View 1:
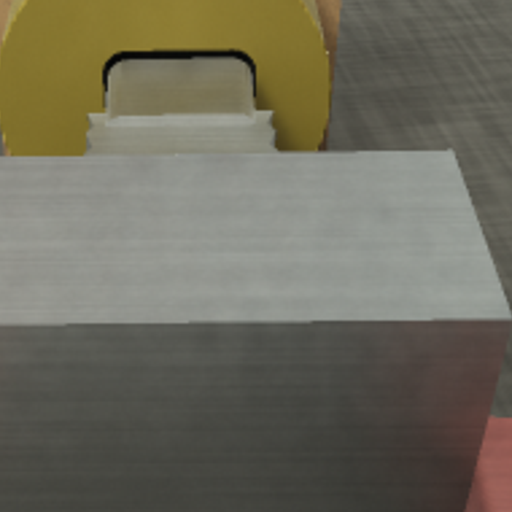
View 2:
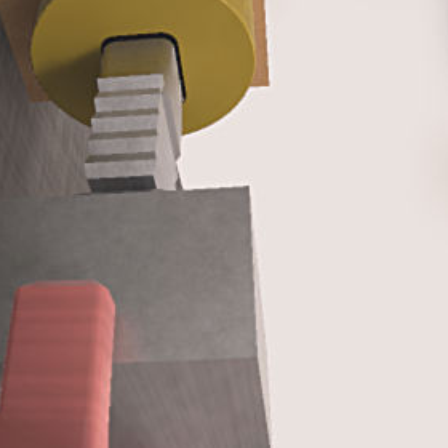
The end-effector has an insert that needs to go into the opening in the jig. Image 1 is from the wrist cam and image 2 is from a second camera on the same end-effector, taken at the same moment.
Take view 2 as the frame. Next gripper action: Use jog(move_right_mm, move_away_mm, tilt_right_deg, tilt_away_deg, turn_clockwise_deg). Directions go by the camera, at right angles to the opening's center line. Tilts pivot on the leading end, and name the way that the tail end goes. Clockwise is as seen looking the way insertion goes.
jog(0.0, -0.1, 0, 0, 0)
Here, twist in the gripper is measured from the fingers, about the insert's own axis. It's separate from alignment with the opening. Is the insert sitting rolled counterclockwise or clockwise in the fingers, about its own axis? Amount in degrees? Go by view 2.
0°
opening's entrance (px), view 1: (179, 104)
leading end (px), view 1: (180, 105)
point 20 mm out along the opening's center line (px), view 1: (180, 176)
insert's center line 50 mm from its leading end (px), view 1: (182, 317)
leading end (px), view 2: (144, 73)
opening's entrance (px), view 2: (144, 72)
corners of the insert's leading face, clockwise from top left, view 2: (104, 42), (171, 37), (182, 102), (120, 106)
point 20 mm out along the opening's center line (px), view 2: (138, 141)
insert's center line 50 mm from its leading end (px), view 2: (127, 271)
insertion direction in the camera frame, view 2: [-0.06, -0.72, 0.69]
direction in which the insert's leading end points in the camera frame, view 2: [-0.06, -0.72, 0.69]
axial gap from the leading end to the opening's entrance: 0 mm
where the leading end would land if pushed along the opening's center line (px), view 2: (144, 72)
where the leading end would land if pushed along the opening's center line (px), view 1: (180, 104)
